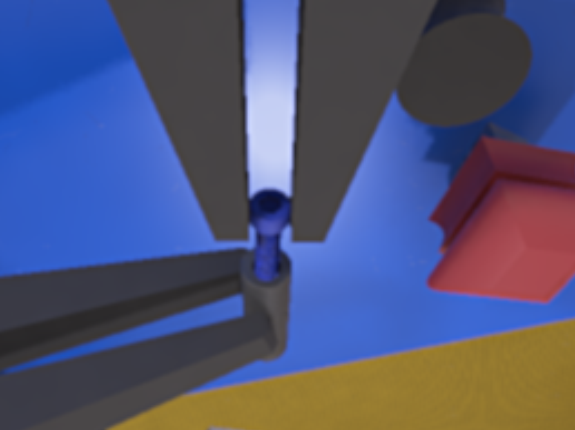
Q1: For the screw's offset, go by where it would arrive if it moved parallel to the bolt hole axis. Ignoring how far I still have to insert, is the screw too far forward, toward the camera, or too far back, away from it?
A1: It's too far forward.
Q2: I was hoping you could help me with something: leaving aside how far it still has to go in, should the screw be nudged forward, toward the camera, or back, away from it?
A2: back
